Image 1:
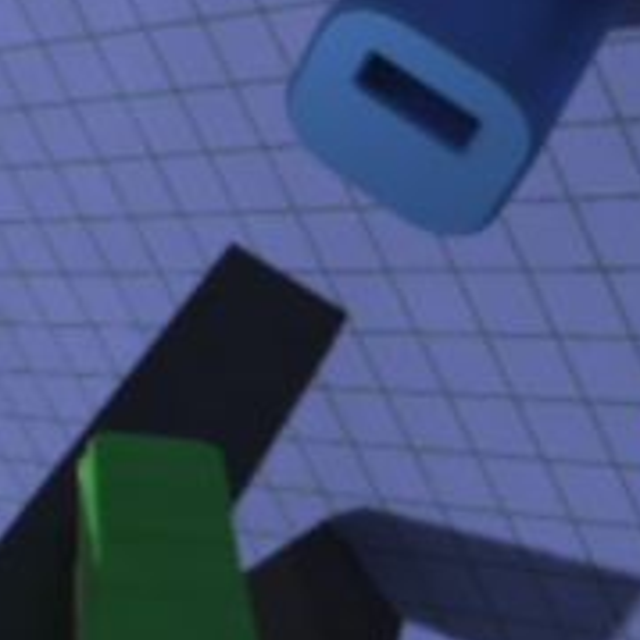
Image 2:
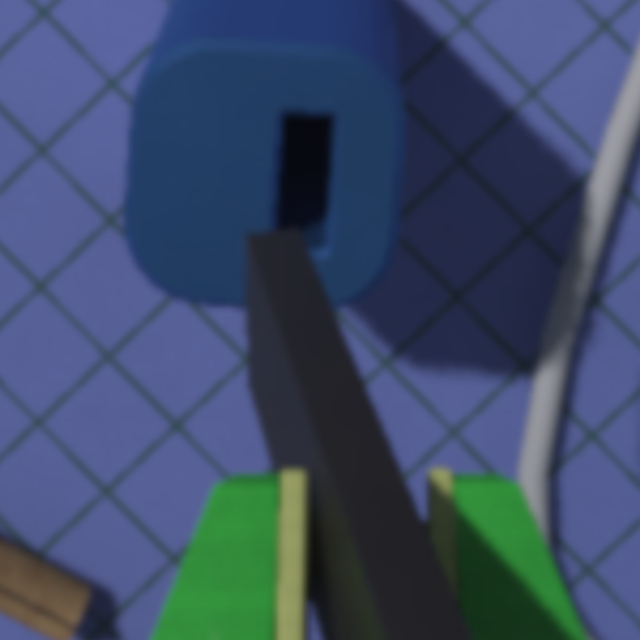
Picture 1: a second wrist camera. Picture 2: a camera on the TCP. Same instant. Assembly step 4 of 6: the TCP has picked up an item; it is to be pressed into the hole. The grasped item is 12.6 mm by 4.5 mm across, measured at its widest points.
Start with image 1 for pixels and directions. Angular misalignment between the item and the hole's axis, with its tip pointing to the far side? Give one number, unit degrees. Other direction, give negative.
+11
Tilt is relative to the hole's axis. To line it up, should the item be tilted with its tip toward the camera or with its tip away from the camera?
Tilt it 11° with its tip toward the camera.
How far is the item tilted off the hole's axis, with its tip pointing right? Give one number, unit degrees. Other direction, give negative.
0
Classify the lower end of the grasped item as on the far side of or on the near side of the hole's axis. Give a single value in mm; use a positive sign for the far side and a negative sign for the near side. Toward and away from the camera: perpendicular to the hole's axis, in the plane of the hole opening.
+1.8
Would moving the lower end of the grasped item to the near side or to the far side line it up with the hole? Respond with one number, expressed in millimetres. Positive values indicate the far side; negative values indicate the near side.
-1.8
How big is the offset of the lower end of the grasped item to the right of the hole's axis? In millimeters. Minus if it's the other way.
-0.3
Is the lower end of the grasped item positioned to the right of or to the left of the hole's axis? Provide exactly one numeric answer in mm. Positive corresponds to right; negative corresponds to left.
-0.3
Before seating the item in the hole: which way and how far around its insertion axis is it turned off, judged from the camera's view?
counterclockwise 5°
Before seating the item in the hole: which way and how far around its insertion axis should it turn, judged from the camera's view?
clockwise 5°
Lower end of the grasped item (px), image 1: [281, 293]
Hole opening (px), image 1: [417, 103]
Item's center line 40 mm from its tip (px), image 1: [71, 598]
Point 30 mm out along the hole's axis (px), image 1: [290, 286]
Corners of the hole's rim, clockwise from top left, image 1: [372, 53], [481, 124], [461, 154], [355, 83]
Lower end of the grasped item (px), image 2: [273, 306]
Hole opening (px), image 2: [304, 183]
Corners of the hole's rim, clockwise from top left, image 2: [282, 114], [336, 118], [326, 252], [272, 248]
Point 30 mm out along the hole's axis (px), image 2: [295, 313]
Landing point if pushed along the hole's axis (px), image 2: [286, 178]
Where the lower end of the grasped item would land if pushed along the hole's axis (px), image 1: [408, 111]
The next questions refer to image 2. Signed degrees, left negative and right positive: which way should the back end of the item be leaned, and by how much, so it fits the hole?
-11°
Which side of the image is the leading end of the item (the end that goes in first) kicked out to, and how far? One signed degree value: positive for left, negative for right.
11°
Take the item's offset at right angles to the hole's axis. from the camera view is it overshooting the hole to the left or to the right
to the left
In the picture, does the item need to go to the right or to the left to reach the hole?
It needs to go to the right.
